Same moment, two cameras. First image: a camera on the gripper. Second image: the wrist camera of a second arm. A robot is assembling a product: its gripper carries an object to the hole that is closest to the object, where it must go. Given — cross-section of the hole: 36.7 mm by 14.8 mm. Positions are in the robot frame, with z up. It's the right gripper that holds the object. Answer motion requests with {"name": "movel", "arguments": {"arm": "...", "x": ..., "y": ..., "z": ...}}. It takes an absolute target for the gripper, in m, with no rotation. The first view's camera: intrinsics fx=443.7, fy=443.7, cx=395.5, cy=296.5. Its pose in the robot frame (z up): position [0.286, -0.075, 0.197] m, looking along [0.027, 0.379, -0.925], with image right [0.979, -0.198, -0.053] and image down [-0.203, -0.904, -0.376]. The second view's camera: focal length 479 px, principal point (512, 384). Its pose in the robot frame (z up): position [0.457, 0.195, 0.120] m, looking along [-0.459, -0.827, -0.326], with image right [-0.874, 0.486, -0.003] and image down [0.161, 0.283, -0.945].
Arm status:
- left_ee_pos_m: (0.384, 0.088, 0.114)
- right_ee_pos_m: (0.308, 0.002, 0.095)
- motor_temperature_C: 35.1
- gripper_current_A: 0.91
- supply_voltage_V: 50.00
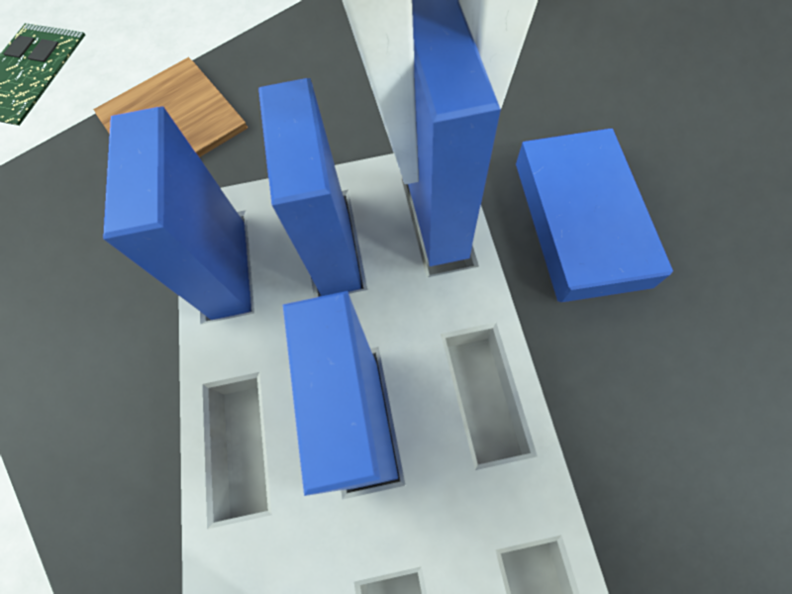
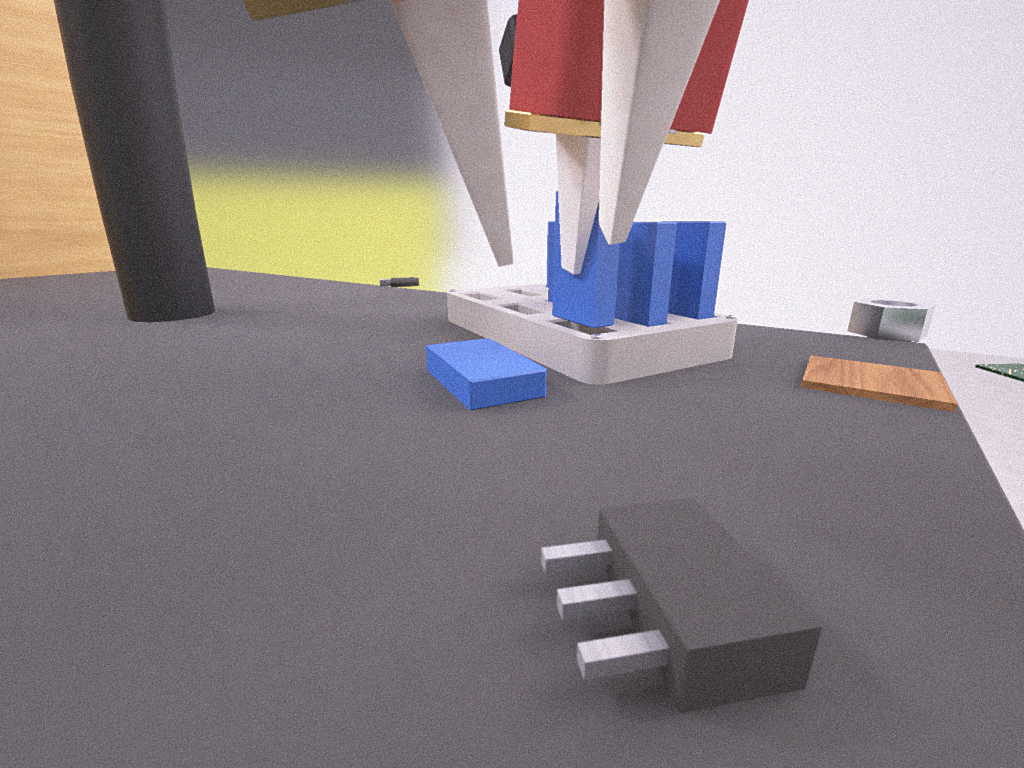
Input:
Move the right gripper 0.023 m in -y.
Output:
{"name": "movel", "arguments": {"arm": "right", "x": 0.308, "y": -0.021, "z": 0.095}}
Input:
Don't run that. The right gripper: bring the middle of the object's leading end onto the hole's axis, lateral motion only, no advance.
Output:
{"name": "movel", "arguments": {"arm": "right", "x": 0.309, "y": 0.002, "z": 0.095}}
